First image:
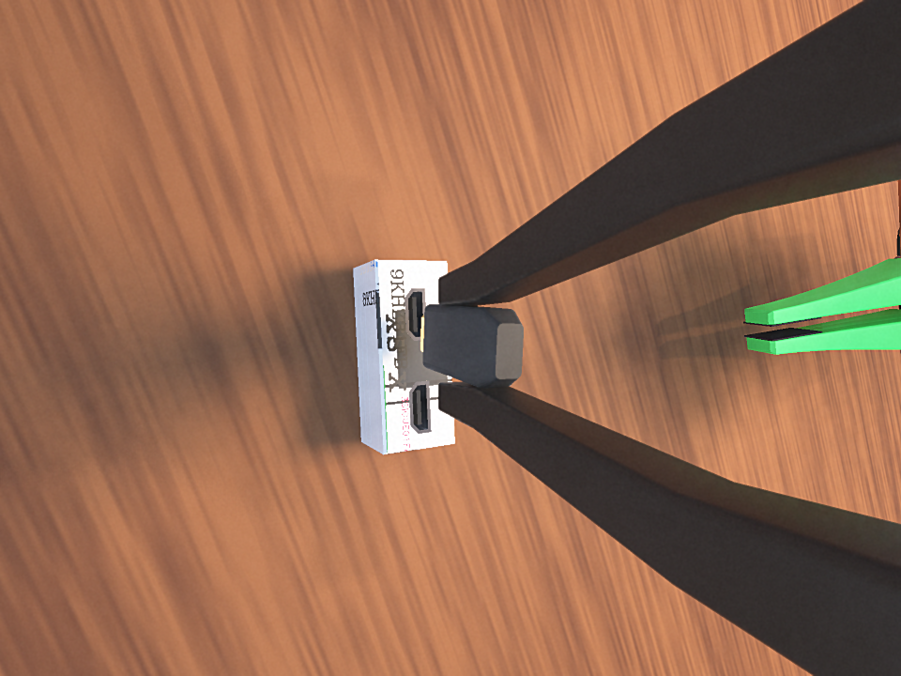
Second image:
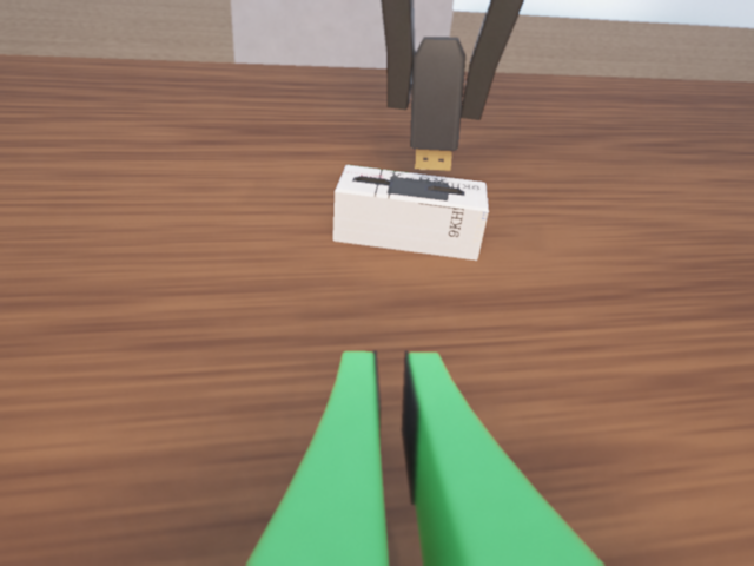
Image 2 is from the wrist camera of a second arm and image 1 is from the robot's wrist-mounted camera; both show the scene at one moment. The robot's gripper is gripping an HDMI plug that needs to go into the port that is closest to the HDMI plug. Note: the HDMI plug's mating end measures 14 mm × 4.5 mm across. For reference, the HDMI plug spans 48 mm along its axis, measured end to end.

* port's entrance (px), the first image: (415, 314)
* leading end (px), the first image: (427, 333)
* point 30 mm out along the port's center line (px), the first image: (459, 309)
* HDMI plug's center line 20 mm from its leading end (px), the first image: (455, 339)
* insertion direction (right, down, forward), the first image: [-0.45, 0.00, 0.89]
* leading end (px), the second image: (433, 167)
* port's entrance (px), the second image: (445, 189)
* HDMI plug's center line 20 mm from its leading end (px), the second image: (436, 118)
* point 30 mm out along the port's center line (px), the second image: (457, 118)
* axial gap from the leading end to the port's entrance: 8.9 mm
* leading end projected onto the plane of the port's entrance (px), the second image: (430, 187)
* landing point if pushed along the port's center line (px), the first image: (416, 333)

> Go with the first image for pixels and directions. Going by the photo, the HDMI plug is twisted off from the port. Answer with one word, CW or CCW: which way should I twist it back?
CCW

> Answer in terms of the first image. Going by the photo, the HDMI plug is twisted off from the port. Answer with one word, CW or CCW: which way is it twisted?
CW

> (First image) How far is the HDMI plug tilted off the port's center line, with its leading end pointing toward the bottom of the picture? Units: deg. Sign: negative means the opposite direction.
-5.1

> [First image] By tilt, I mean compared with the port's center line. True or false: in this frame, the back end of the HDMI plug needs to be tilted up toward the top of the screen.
True

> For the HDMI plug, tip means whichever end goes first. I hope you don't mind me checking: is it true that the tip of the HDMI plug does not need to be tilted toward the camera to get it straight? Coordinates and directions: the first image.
No

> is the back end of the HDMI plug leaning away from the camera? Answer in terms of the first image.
no

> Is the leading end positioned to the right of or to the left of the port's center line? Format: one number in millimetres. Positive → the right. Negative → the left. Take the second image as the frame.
-6.2

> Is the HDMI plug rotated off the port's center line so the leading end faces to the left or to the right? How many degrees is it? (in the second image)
5.2° right

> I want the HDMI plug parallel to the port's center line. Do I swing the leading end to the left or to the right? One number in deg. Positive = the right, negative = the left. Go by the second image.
-5.2
